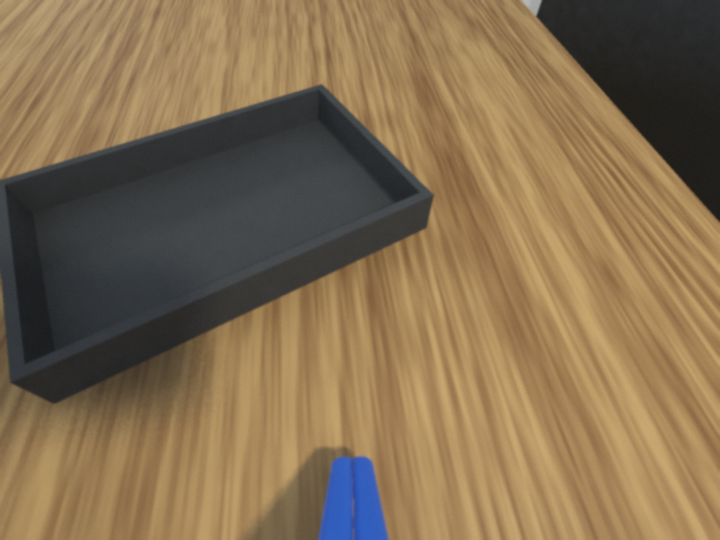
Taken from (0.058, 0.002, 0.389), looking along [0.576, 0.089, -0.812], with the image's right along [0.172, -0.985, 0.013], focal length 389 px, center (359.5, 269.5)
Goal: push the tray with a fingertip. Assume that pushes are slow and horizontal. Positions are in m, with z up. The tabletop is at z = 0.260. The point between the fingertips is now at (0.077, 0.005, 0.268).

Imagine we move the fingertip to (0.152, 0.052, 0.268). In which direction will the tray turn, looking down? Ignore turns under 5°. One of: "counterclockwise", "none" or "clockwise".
counterclockwise

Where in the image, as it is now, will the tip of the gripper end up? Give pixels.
(271, 240)
